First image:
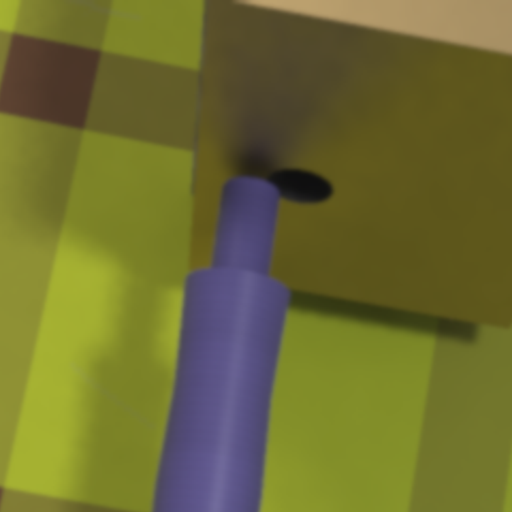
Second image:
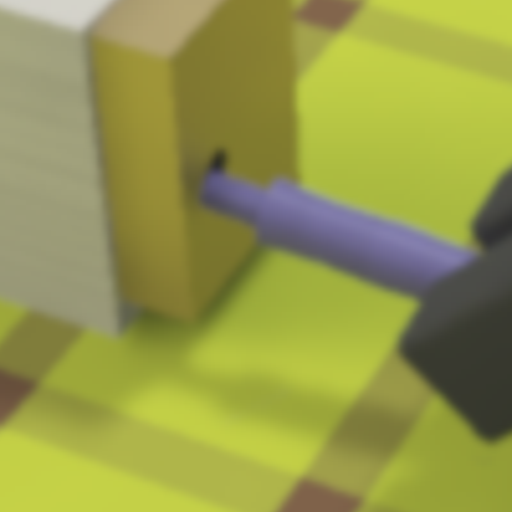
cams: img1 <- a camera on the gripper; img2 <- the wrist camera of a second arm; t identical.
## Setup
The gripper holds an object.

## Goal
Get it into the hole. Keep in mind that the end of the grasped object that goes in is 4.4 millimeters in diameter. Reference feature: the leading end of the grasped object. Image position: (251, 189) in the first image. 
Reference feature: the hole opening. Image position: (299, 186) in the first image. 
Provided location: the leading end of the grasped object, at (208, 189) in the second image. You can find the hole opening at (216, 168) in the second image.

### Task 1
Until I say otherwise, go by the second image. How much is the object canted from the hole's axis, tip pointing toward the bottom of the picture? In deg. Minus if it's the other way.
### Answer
-3
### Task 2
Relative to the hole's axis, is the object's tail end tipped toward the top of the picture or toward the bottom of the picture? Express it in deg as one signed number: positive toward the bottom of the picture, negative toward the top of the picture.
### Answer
3
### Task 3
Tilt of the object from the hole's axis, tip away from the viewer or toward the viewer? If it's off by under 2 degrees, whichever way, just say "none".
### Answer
Toward
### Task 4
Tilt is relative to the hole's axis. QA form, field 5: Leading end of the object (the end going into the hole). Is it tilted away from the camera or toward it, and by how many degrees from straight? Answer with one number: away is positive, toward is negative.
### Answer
-5°
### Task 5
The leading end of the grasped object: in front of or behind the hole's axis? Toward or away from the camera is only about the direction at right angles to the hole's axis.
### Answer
In front
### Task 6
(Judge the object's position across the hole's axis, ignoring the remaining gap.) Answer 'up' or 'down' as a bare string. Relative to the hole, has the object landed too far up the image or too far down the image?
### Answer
down
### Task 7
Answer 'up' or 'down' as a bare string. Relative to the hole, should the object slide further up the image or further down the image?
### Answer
up
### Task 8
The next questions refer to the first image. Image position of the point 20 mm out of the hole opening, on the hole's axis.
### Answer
(258, 434)
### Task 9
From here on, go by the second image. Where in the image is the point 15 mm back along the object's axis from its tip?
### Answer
(327, 233)
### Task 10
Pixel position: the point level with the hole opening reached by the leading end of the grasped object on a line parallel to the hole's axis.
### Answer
(201, 187)
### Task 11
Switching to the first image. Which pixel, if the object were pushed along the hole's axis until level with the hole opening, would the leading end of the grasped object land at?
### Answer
(253, 178)
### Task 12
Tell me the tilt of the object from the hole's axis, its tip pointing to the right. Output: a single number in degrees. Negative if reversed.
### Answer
-2
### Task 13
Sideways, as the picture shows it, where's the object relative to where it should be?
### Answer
Too far left
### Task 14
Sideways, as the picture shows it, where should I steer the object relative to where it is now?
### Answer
Further right
